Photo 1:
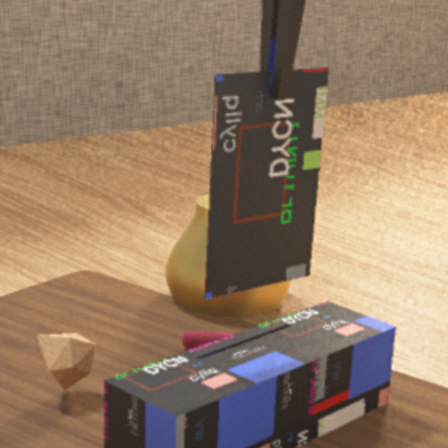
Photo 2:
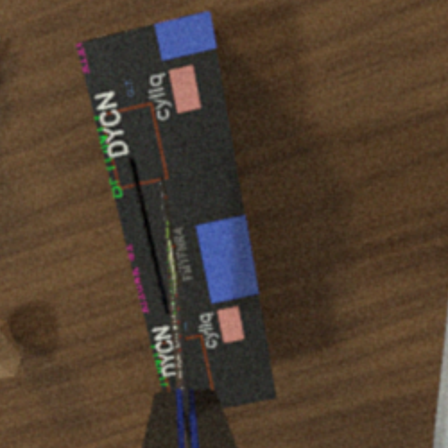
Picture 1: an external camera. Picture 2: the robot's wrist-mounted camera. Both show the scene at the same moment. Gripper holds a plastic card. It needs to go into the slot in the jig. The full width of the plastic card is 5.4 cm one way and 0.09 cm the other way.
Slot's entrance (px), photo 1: (245,341)
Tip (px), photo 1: (259,286)
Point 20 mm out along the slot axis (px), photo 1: (247,296)
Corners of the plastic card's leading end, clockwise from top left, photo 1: (207,297), (306,276), (307,276), (208,298)
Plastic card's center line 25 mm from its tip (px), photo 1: (263,227)
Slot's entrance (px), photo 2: (150,240)
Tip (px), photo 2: (167,262)
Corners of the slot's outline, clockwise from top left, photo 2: (129,161), (134,160), (169,312), (165,313)
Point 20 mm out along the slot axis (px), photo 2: (150,261)
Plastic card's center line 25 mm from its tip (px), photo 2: (171,295)
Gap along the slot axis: 25 mm
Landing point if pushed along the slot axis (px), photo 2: (166,235)
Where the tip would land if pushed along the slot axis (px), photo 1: (256,344)

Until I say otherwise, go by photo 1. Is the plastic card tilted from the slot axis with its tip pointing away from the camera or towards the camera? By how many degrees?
0.8 degrees away

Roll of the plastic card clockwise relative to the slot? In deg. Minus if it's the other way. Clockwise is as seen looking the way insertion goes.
+8.2

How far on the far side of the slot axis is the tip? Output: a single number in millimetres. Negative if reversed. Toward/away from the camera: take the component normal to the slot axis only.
-3

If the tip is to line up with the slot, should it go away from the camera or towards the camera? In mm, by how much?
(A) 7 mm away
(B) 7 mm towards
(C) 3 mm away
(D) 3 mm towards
C

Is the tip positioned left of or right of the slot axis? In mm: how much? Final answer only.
4 mm right

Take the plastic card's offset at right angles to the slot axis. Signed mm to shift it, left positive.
4 mm

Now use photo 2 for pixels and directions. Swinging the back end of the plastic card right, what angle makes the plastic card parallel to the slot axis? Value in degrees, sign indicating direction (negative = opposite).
-1.1

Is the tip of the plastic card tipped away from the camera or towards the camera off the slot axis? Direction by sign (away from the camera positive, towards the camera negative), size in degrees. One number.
+0.2
